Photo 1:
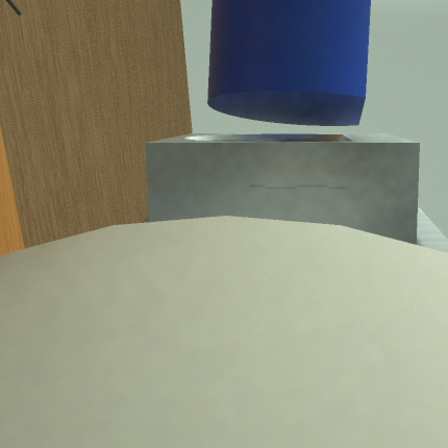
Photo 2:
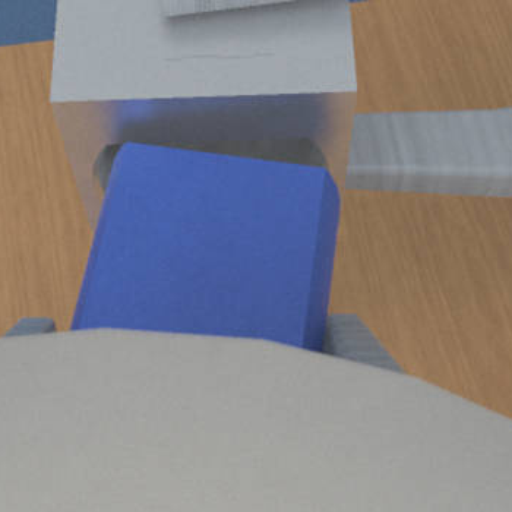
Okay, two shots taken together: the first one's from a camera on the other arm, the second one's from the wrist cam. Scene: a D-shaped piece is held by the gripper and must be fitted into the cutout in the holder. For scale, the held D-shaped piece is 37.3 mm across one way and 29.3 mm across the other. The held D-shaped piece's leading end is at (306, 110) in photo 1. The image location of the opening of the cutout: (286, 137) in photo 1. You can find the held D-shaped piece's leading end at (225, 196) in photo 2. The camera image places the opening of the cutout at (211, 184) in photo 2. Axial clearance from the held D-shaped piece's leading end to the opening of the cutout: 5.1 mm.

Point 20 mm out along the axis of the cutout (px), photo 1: (285, 30)
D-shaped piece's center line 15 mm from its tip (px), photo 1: (310, 31)
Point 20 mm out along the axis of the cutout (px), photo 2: (212, 290)
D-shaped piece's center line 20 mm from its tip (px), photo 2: (204, 303)
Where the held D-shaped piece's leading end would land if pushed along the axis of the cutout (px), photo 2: (224, 170)
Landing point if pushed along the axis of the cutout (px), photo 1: (306, 137)
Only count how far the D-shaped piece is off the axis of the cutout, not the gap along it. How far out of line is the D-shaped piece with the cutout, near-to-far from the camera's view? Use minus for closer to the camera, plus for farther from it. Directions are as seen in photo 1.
-2 mm
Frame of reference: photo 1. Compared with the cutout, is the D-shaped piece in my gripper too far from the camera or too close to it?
It's too close to the camera.
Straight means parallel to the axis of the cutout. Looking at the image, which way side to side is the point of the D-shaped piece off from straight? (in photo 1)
Left
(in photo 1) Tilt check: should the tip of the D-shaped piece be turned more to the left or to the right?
right
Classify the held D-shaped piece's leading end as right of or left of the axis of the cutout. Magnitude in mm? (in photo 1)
Right, 4 mm
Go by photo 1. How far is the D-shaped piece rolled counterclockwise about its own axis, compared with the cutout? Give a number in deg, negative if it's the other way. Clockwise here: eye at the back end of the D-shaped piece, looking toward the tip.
-3
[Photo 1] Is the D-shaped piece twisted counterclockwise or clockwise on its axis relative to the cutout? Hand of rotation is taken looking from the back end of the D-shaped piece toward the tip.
Clockwise
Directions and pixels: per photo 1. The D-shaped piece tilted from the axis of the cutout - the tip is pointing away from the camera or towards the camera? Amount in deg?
Towards, 10 degrees
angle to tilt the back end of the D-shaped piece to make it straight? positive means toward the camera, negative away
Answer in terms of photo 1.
+10°
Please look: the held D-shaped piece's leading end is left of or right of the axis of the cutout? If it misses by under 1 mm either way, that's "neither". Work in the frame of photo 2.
Right
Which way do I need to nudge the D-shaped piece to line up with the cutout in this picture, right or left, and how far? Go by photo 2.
Left, 2 mm
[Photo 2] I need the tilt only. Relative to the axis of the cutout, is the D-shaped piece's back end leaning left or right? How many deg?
Left, 10 degrees
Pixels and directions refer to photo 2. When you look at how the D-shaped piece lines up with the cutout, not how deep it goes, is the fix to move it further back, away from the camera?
Yes
